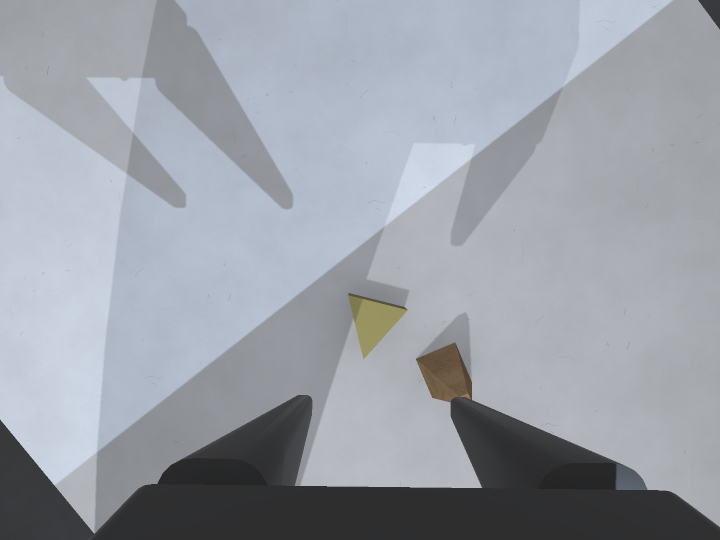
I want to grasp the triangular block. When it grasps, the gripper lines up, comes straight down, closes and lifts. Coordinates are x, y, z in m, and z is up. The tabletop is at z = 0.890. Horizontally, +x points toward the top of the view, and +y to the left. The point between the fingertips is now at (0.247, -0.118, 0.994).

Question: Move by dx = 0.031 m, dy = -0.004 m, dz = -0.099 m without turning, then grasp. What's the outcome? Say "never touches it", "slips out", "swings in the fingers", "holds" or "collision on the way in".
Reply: holds

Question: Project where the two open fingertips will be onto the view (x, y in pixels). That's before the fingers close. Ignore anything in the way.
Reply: (335, 304) and (421, 305)

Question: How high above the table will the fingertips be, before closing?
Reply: 0.005 m

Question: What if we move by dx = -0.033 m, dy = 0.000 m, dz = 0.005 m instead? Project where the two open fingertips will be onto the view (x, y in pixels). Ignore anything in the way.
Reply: (311, 491) and (452, 493)

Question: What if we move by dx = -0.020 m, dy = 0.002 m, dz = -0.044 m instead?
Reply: (318, 411) and (427, 413)

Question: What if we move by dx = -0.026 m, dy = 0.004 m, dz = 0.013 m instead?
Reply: (298, 487) and (447, 489)

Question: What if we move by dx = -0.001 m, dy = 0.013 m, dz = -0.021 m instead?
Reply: (289, 392) and (412, 393)
